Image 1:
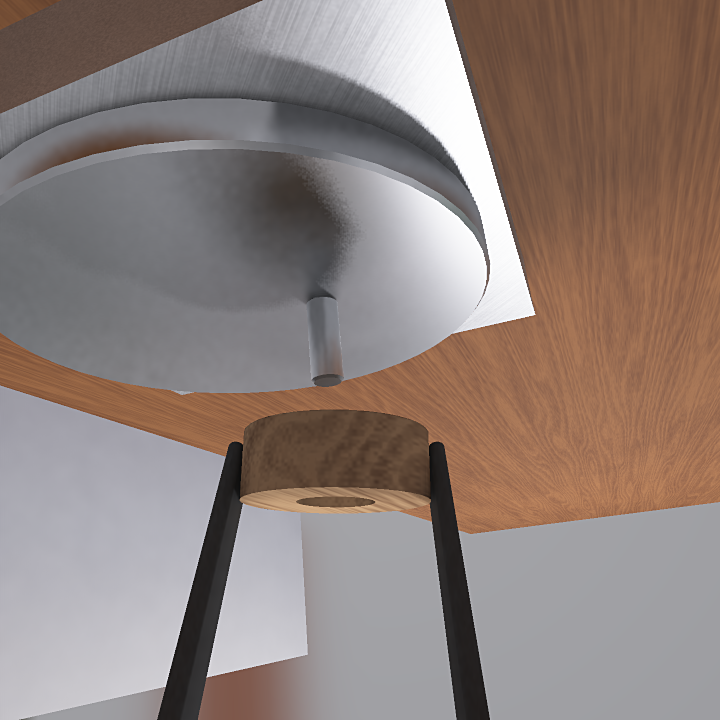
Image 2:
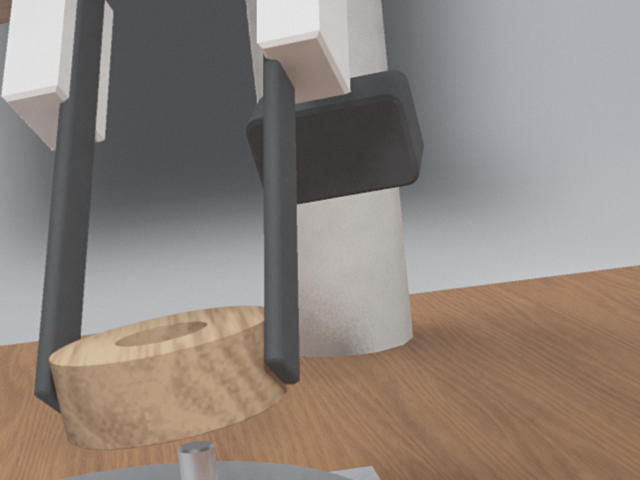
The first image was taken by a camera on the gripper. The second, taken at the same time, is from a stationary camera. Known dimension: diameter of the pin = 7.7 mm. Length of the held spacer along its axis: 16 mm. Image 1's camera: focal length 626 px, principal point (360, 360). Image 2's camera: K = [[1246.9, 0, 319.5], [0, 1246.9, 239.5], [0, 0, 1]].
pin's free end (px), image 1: (327, 382)
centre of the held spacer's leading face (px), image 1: (336, 434)
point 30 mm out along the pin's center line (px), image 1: (337, 511)
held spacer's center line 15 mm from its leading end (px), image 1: (335, 496)
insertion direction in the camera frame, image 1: [-0.09, -0.93, 0.37]
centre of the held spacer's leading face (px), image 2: (178, 412)
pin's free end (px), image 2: (195, 445)
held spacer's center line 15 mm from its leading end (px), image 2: (162, 340)
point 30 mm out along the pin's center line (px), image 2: (179, 305)
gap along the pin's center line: 0.99 cm
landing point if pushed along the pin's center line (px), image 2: (183, 460)
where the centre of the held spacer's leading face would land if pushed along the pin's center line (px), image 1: (333, 395)
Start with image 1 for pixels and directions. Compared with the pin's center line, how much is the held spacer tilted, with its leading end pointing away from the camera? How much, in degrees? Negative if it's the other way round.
-1.3
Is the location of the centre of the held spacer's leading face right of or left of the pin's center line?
right
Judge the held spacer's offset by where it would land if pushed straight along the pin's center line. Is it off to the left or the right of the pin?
right
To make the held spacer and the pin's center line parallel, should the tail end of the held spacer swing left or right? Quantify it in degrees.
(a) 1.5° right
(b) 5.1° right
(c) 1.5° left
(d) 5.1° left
b
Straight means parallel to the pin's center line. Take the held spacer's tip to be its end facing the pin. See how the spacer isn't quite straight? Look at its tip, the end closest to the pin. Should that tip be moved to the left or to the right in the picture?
Left
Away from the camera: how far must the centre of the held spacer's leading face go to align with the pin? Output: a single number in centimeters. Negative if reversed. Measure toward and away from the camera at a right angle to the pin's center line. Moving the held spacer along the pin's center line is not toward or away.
-1.05
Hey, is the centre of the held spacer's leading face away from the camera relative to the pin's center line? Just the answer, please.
yes
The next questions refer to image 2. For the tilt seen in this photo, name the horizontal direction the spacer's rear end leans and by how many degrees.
Left, 5.2°
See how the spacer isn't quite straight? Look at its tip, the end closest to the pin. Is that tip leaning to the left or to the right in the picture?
Right
